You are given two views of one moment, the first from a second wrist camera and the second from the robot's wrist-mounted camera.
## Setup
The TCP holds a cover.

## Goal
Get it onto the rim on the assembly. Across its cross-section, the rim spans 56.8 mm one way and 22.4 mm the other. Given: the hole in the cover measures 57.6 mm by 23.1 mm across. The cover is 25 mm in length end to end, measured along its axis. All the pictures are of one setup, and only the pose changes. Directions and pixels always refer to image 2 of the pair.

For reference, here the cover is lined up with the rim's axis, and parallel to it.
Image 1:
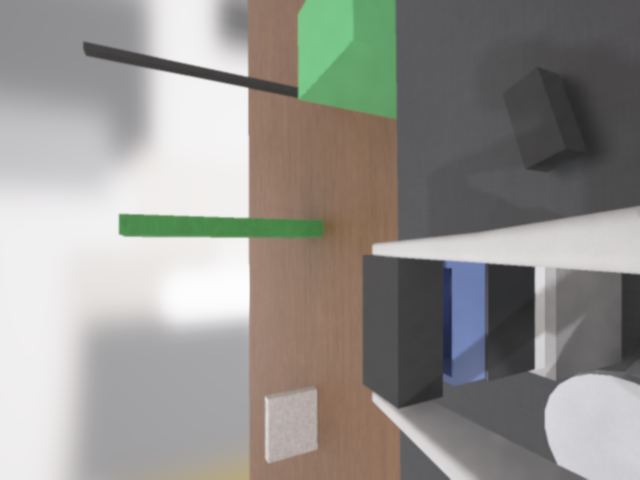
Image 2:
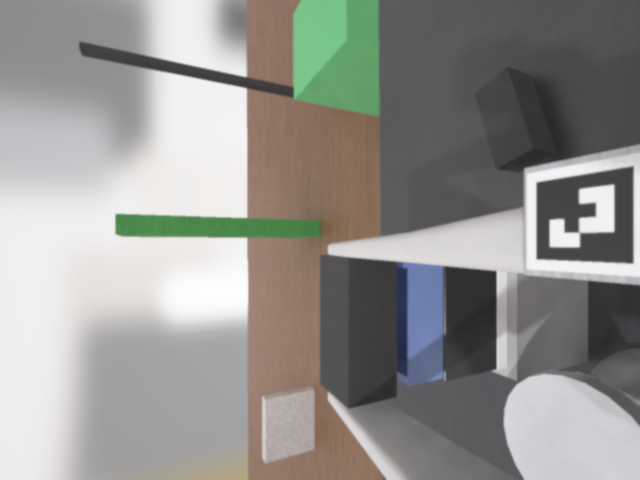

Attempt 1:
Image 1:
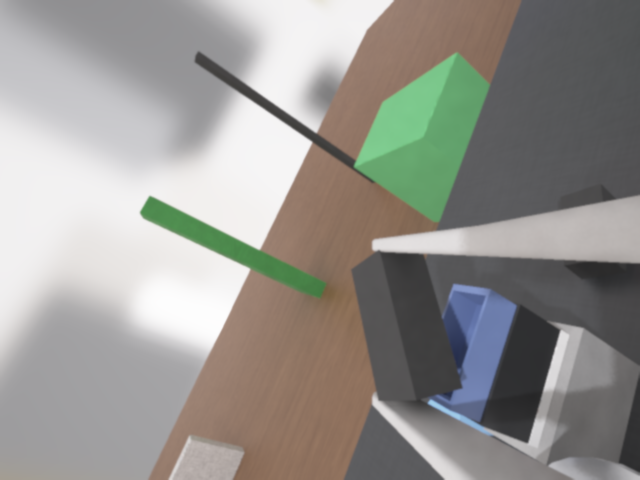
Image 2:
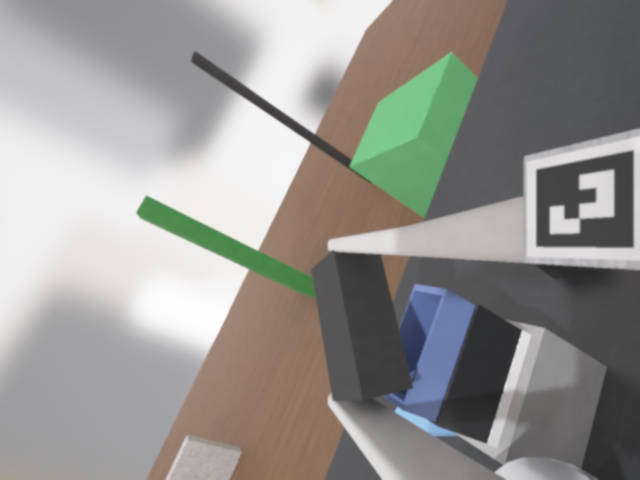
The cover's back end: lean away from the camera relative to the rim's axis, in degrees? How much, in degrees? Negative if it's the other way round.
-2
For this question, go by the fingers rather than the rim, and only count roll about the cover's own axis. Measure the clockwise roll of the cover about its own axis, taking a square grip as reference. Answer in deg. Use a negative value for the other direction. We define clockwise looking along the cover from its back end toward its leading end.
-23
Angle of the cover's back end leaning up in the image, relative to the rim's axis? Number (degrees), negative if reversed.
-26
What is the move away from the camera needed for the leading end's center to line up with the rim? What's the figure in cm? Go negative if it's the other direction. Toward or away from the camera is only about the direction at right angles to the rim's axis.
-0.5
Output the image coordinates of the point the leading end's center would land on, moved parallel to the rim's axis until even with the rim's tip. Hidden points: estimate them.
x=405, y=332

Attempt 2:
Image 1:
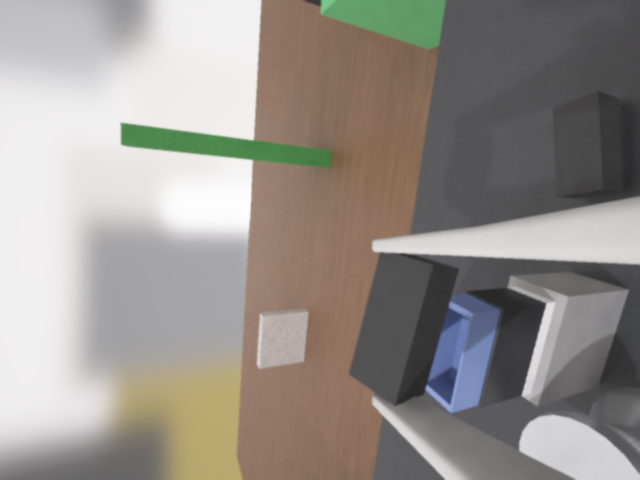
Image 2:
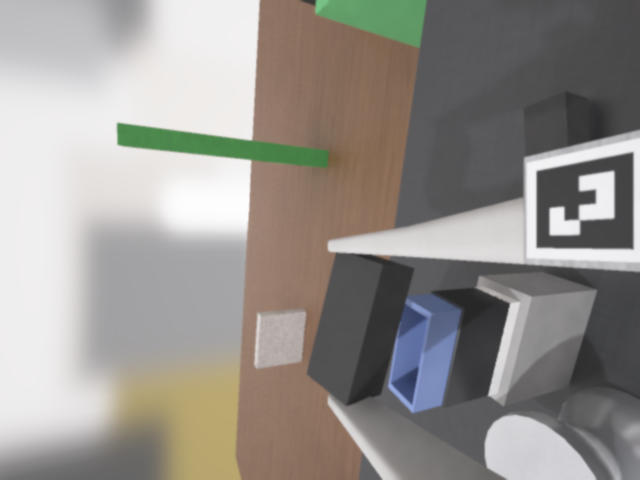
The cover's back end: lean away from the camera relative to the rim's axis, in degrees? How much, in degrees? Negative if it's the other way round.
-20
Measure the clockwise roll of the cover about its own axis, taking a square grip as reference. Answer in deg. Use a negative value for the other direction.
13
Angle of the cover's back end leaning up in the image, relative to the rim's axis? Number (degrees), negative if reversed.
0
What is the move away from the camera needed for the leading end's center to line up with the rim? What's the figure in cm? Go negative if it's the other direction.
1.3
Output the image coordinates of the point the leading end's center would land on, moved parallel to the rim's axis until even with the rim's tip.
x=415, y=316

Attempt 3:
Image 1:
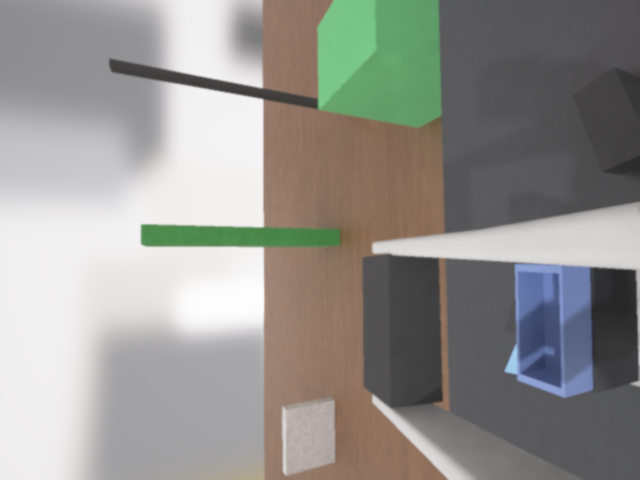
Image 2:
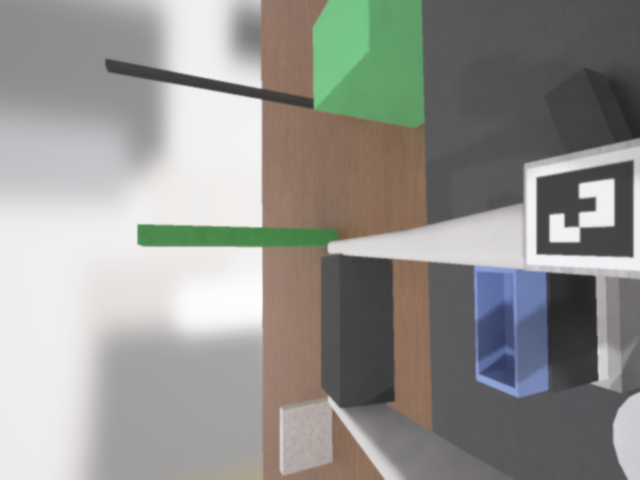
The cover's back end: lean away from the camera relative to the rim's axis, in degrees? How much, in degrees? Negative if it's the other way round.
6
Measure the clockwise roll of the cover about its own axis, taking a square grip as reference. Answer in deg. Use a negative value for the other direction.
-5
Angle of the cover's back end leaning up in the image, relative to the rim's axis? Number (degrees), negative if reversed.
3
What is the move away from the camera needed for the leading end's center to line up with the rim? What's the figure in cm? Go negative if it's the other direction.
-2.1
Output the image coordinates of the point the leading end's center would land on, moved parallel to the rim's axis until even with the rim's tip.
x=458, y=314

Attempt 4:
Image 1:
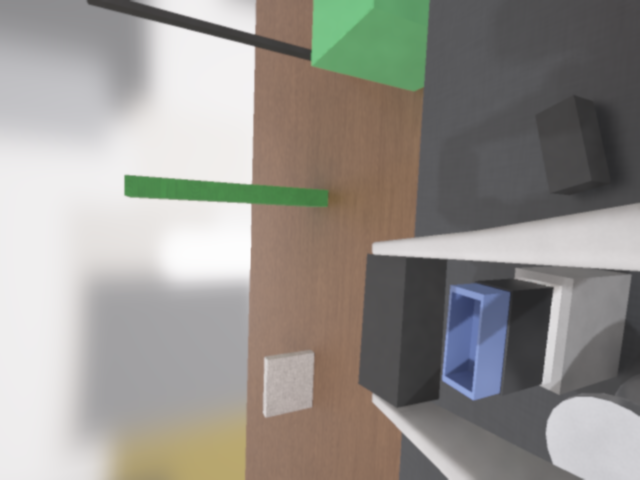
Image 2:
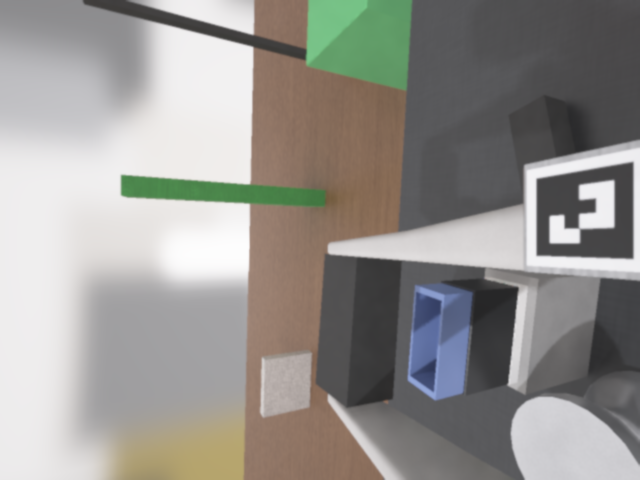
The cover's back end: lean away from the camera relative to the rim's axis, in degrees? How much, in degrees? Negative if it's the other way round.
-5
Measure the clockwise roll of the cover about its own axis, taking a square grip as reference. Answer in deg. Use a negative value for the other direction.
0
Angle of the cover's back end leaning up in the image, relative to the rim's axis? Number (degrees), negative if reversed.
3
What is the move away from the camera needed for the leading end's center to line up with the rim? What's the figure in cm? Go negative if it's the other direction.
1.4
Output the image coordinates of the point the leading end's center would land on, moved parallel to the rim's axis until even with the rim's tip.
x=437, y=315
